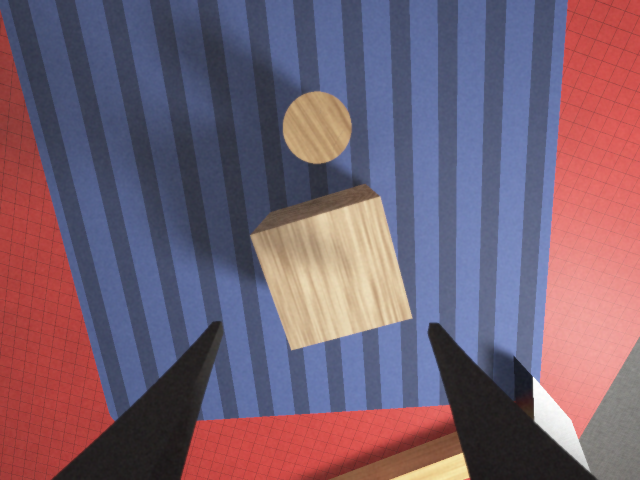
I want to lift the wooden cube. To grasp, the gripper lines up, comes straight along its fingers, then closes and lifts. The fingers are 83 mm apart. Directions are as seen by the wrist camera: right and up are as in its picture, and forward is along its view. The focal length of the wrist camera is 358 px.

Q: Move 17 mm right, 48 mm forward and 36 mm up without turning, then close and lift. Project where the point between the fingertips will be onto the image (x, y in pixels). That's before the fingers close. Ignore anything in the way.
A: (355, 238)

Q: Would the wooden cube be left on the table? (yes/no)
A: yes

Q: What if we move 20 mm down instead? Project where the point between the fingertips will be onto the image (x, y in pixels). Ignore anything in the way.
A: (325, 377)

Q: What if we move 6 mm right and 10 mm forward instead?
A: (338, 321)

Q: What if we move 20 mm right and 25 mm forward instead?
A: (365, 313)

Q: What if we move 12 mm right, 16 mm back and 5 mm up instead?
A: (359, 323)

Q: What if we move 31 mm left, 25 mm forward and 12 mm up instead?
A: (259, 288)

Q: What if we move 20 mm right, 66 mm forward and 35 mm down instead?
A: (357, 358)

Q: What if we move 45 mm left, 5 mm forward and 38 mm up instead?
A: (217, 233)
